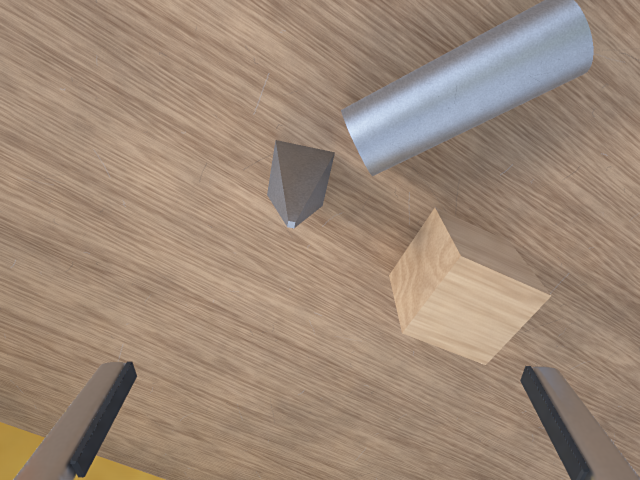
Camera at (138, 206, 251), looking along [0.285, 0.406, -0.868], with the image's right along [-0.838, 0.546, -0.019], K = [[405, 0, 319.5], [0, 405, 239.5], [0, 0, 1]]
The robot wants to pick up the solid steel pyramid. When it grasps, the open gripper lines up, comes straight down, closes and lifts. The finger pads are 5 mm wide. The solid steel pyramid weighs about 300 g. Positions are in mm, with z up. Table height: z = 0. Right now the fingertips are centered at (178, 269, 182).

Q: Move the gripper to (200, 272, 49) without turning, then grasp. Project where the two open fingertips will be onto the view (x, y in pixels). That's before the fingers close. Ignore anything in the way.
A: (212, 198) and (381, 199)

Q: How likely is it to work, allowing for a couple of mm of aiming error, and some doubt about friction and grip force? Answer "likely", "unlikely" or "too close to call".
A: likely

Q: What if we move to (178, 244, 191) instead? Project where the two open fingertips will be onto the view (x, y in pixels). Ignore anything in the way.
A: (25, 323) and (495, 327)

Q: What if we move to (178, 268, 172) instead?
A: (151, 336) and (504, 339)
